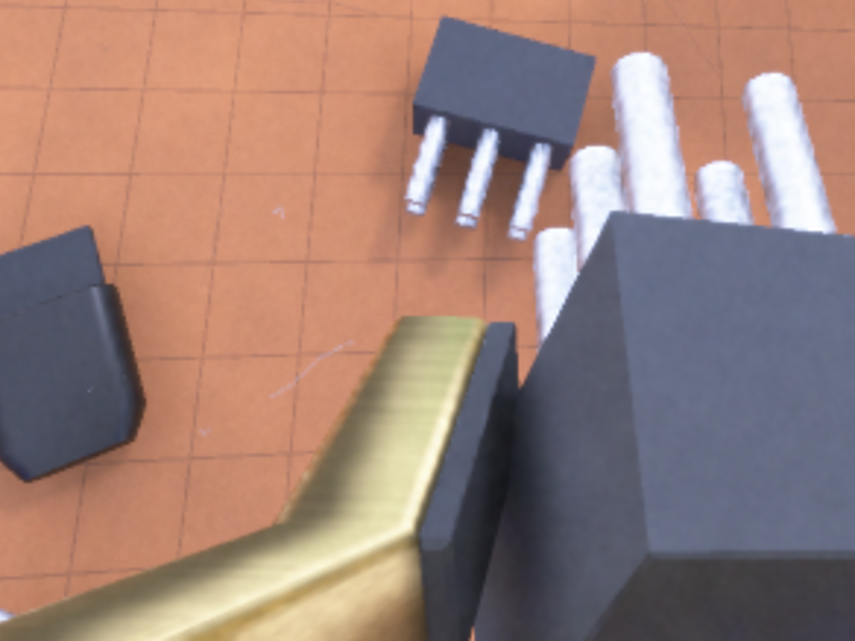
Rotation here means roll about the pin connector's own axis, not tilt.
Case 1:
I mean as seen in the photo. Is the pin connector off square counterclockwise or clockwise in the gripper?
clockwise
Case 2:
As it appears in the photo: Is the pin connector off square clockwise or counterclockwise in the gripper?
clockwise
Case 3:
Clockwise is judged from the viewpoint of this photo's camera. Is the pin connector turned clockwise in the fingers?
yes
